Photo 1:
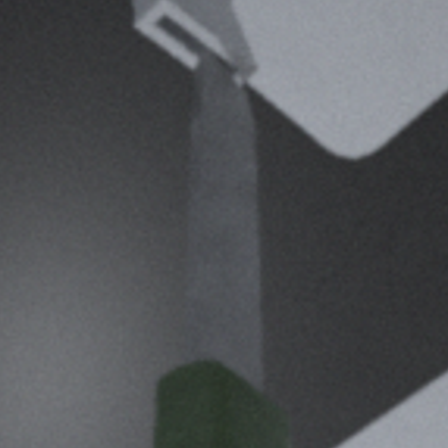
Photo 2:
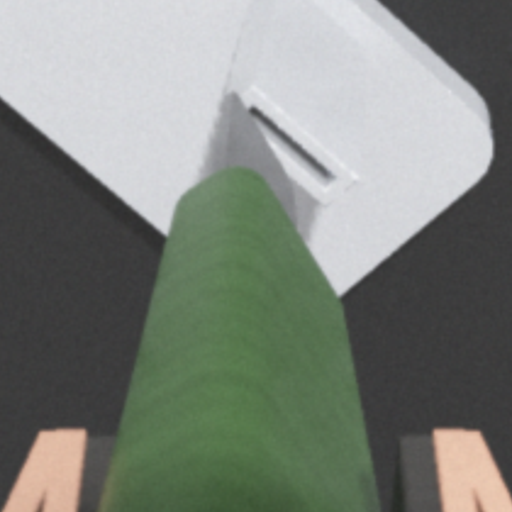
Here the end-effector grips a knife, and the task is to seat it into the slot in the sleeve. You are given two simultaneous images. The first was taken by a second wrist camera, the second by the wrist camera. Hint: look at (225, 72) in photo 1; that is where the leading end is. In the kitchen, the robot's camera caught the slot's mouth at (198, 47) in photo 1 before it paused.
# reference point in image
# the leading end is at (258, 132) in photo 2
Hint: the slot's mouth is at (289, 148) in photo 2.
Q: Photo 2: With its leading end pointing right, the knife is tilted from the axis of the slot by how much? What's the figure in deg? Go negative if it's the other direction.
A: -3
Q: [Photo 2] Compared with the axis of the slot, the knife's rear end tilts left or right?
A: Right
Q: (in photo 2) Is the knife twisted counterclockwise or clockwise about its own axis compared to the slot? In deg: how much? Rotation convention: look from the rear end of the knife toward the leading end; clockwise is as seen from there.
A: Clockwise, 15°
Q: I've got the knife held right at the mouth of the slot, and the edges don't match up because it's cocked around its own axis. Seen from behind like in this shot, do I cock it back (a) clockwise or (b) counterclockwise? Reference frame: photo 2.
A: b
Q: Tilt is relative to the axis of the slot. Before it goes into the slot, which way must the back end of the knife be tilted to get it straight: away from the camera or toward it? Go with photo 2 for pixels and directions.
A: The back end must be tilted 18° away from the camera.
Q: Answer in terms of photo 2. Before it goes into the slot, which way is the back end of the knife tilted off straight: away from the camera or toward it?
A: The back end is tilted 18° toward the camera.
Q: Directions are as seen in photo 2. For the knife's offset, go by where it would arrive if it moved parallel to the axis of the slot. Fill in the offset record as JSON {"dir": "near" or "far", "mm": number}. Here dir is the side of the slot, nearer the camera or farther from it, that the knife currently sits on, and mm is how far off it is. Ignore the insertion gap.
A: {"dir": "near", "mm": 4}
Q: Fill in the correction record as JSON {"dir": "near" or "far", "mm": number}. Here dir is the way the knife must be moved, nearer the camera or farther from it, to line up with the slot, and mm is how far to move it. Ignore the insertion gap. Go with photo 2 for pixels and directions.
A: {"dir": "far", "mm": 4}
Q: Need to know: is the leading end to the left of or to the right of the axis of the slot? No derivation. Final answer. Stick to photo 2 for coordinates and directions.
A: Left
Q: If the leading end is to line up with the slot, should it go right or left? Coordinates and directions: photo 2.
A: Right
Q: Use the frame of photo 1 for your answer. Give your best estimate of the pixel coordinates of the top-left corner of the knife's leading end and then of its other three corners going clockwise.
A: (203, 49), (207, 46), (246, 94), (242, 95)
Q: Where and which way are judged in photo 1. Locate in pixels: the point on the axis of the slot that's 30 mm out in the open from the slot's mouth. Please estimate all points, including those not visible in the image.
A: (212, 106)
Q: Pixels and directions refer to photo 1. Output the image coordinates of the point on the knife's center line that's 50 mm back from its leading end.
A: (225, 277)
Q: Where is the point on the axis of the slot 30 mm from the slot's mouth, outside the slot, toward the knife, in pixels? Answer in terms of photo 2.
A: (272, 252)
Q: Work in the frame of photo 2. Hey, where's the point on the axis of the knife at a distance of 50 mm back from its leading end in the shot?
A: (258, 213)
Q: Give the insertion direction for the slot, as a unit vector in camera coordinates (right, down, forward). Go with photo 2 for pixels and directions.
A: [0.10, -0.35, 0.93]
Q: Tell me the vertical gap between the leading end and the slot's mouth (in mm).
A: 3 mm
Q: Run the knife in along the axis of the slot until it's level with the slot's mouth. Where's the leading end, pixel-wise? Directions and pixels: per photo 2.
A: (260, 123)
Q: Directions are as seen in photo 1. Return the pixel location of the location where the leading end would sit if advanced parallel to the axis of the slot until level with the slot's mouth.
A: (223, 66)
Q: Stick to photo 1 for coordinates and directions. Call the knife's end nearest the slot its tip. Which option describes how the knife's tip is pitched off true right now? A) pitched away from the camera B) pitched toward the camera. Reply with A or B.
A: B
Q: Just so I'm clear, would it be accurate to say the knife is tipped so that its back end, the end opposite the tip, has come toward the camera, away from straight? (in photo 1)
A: No
